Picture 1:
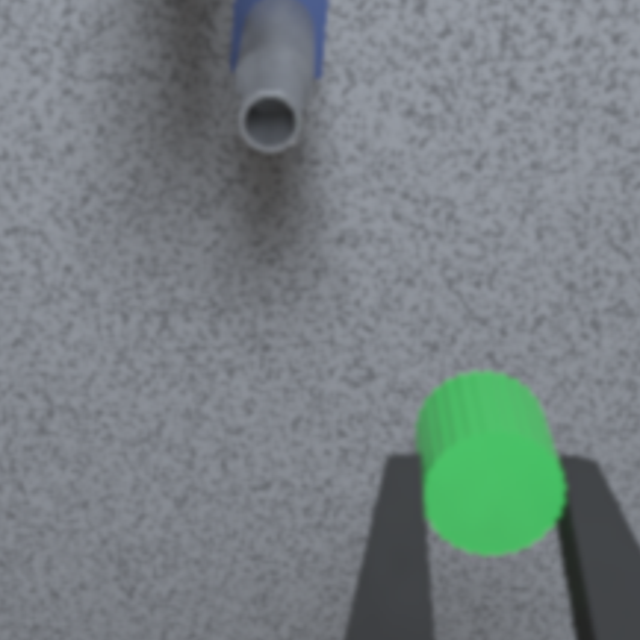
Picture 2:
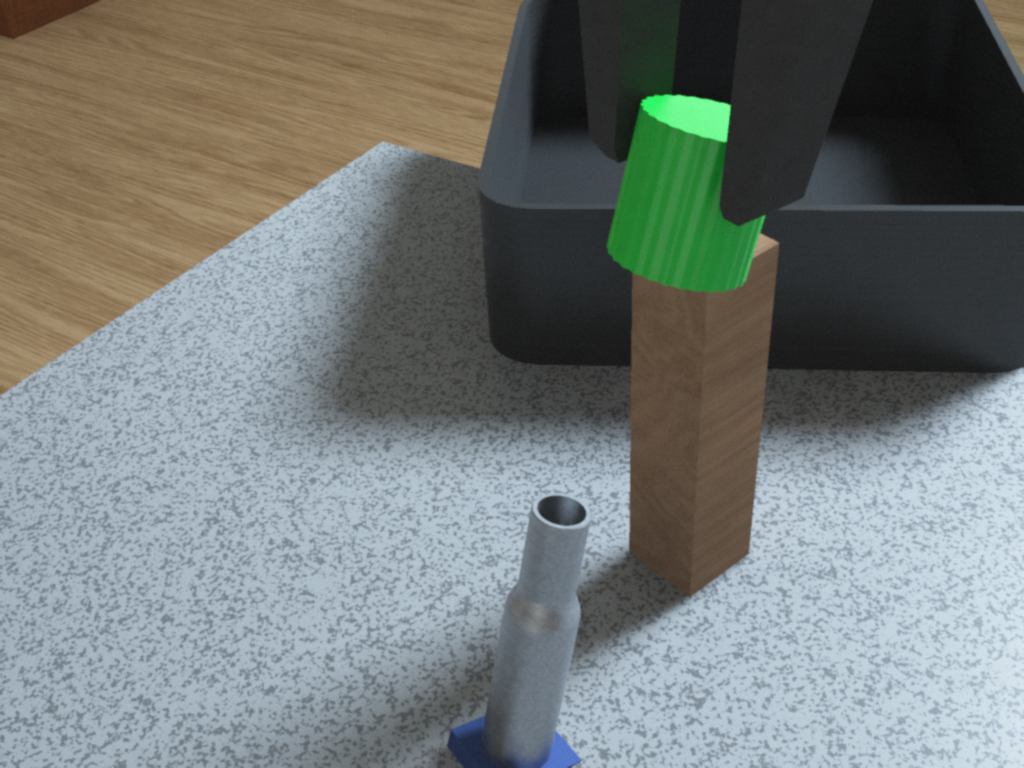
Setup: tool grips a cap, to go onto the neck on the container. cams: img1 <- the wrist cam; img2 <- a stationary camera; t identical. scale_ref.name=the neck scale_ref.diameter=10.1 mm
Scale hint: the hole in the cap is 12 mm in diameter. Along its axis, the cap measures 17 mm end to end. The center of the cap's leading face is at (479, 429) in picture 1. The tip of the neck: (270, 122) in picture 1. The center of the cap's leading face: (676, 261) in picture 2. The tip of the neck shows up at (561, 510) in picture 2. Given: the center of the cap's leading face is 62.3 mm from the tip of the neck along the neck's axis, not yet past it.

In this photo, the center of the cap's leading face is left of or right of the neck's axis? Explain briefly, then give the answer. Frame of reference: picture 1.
Leading end at (479, 429), neck at (270, 122)
Gap along the axis ≈ 62.3 mm
Pushed straight on, it lands at (444, 238)
Its miss has a component of 166.8 px right
Scale that way ≈ 6.24 px/mm
Offset = 166.8 / 6.24 = 26.7 mm
Final answer: right
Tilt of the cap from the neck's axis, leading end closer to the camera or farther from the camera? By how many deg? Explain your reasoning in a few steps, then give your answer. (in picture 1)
If it were straight, the cap would be seen about 31° from end-on
It's seen about 27° from end-on
Its back end leans 31 - 27 = 4° closer to the camera, so its leading end points farther from the camera
Final answer: 4° farther
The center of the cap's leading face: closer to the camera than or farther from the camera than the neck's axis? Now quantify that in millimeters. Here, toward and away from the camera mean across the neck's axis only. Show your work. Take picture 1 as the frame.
Picture 1: leading end at (479, 429), neck at (270, 122)
Picture 2: leading end at (676, 261), neck at (561, 510)
Let g be the gap along the axis, d the offset away from picture 1's camera, and s the offset to the right in picture 1
s ≈ 26.7 mm
In picture 1 it looks 35.8 mm out along the axis: 0.32 g + 0.93 d - 0.17 s = 35.8
In picture 2 it looks 30.8 mm out along the axis: 0.81 g - 0.46 d - 0.36 s = 30.8
Solving: g = 62.3 mm, d = 21.9 mm
Final answer: 21.9 mm farther
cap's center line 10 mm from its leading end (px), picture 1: (487, 466)
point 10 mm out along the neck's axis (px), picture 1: (268, 143)
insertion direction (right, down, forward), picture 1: [0.03, -0.47, 0.88]
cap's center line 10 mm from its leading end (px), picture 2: (698, 179)
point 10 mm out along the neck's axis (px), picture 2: (571, 460)
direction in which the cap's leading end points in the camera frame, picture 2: [-0.18, 0.87, 0.46]
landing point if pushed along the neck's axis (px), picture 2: (587, 658)
